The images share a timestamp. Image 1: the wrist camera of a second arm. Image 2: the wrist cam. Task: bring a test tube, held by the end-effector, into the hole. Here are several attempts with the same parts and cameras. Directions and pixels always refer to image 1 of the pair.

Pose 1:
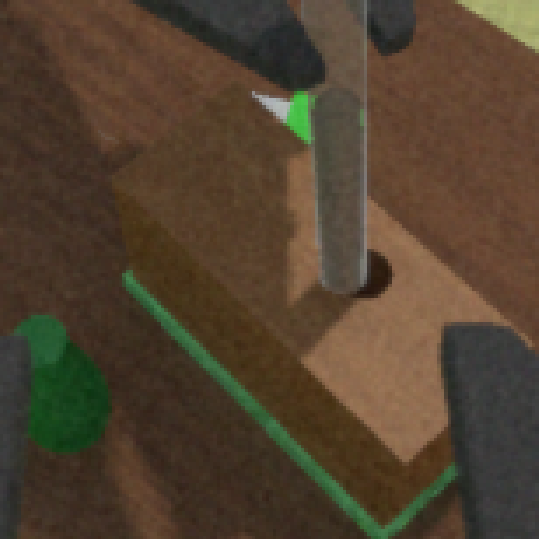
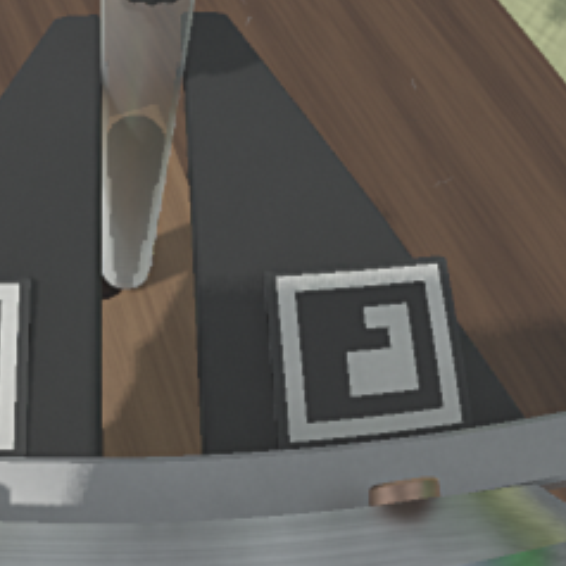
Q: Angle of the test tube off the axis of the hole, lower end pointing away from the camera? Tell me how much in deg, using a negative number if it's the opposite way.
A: -1
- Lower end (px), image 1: (343, 276)
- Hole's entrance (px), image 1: (364, 273)
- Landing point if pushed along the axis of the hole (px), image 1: (342, 283)

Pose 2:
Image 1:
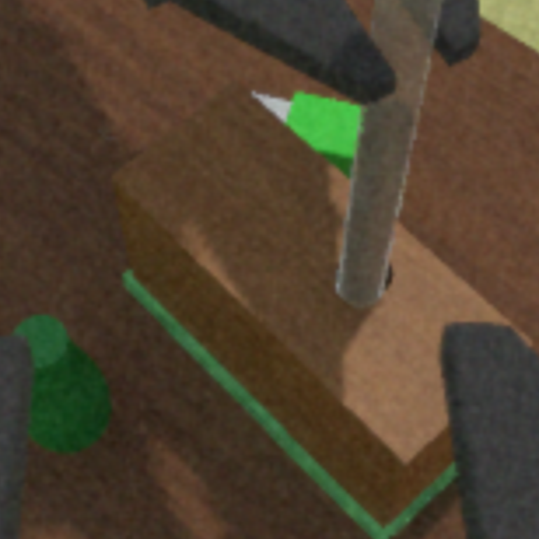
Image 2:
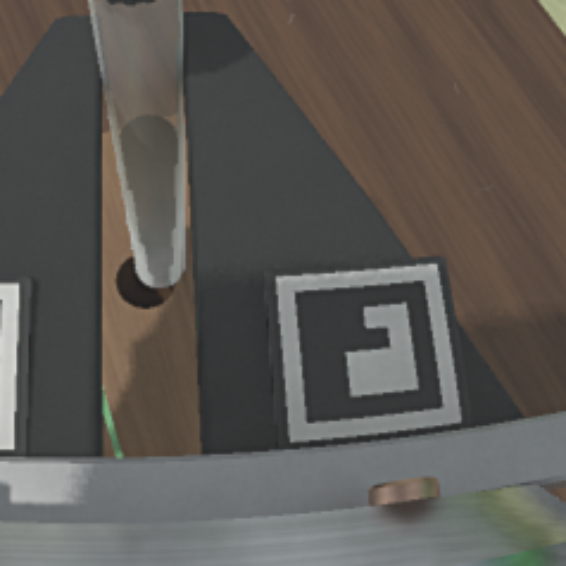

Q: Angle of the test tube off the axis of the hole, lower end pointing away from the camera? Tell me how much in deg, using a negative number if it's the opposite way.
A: -3
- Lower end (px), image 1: (359, 289)
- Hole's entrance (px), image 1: (364, 273)
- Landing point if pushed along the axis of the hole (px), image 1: (359, 290)

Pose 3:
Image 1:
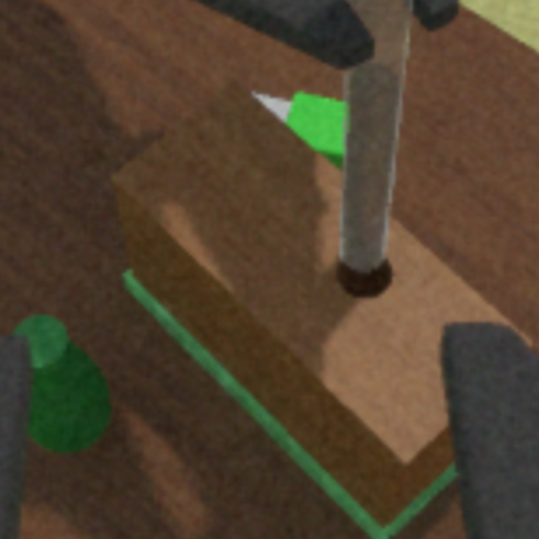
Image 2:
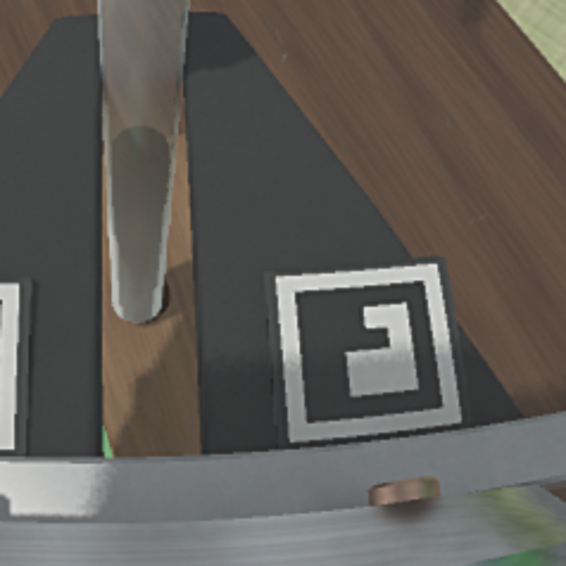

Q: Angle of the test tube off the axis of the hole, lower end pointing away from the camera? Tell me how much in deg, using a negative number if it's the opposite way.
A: 0
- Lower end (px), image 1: (362, 252)
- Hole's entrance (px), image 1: (364, 273)
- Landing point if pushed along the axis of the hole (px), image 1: (360, 261)

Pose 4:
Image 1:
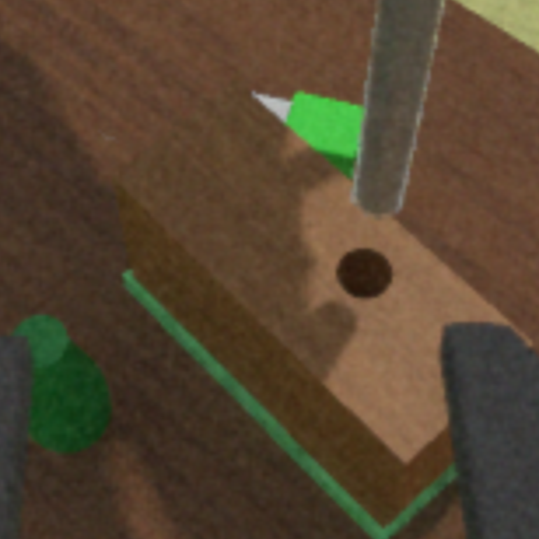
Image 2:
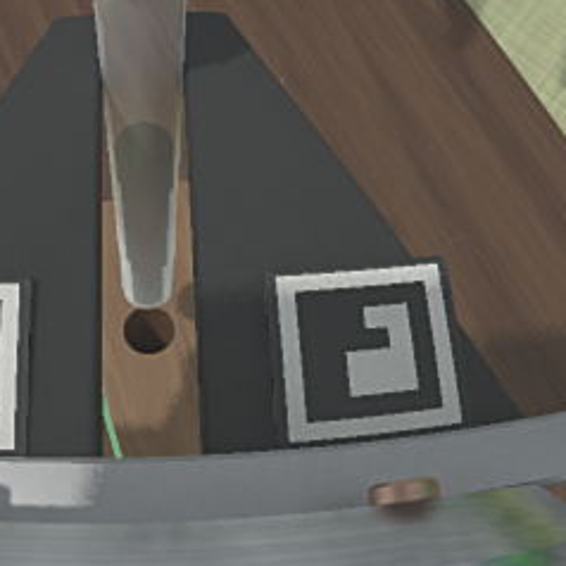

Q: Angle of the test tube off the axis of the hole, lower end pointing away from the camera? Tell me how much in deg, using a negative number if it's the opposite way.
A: 0
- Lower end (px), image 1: (377, 199)
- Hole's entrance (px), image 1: (364, 273)
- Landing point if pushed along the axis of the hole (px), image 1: (364, 273)
